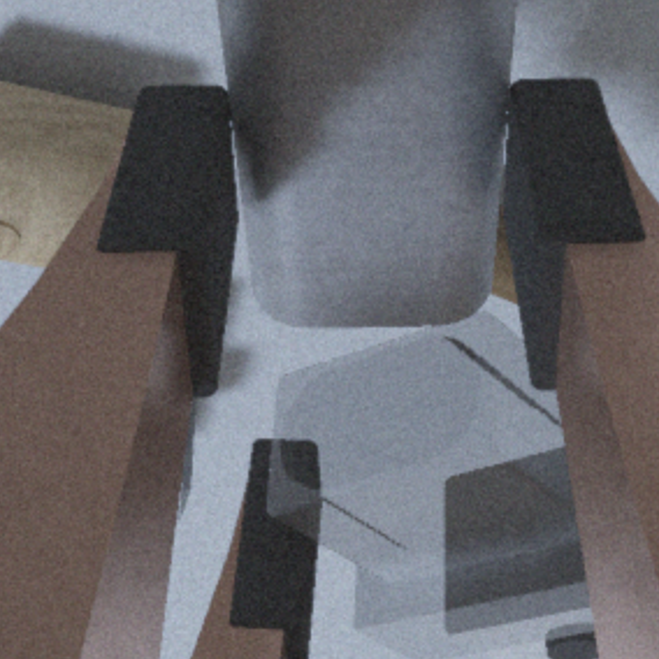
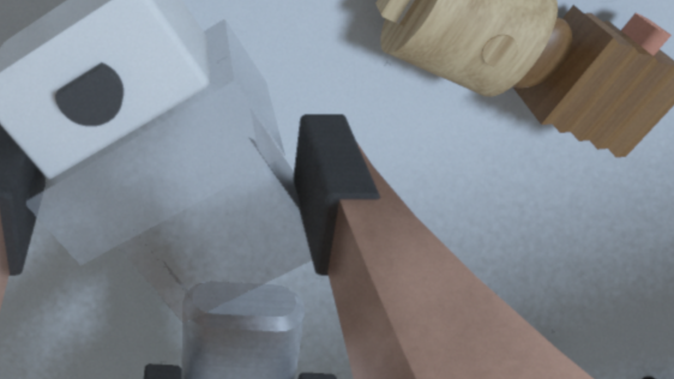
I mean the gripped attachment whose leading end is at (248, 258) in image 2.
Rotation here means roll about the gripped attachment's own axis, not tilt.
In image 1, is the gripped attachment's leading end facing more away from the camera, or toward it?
toward

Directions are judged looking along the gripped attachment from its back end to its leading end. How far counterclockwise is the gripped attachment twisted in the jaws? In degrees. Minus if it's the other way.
-2

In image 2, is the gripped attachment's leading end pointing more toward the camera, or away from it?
away
